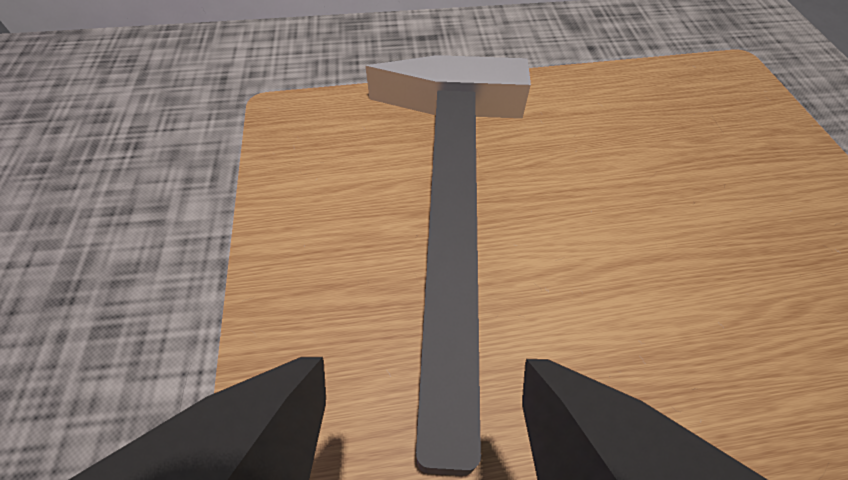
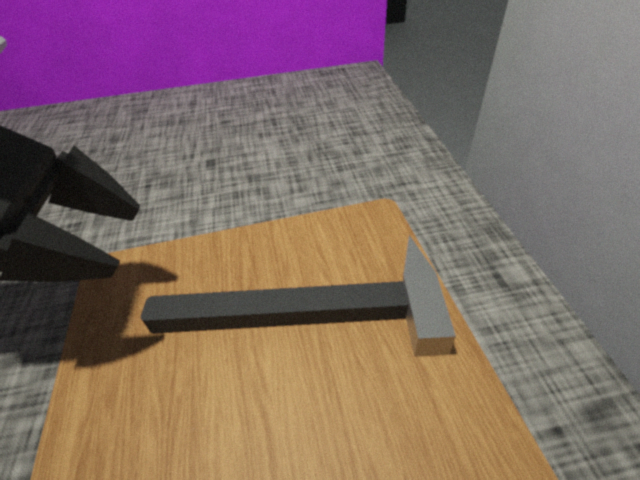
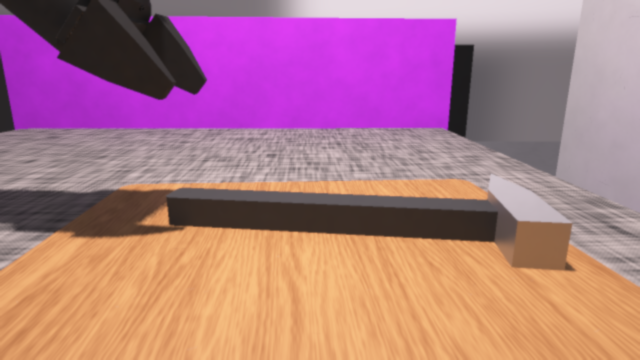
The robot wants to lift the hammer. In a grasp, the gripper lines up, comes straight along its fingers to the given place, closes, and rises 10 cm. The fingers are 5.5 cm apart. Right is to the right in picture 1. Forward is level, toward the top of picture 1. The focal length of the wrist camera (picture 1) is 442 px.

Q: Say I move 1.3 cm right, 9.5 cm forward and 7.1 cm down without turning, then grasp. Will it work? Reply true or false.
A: false

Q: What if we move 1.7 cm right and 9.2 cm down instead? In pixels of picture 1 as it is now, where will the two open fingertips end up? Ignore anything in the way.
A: (400, 437) and (522, 439)

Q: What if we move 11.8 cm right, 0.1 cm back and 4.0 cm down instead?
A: (679, 415) and (835, 417)

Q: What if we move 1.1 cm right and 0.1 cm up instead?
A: (363, 378) and (562, 380)

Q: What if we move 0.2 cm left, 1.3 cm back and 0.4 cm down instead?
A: (313, 433) and (518, 435)

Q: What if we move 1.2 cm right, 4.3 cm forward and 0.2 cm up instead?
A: (378, 246) and (546, 248)

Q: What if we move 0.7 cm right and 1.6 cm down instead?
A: (356, 393) and (535, 395)

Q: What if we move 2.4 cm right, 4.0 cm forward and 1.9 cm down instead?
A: (415, 282) and (566, 283)
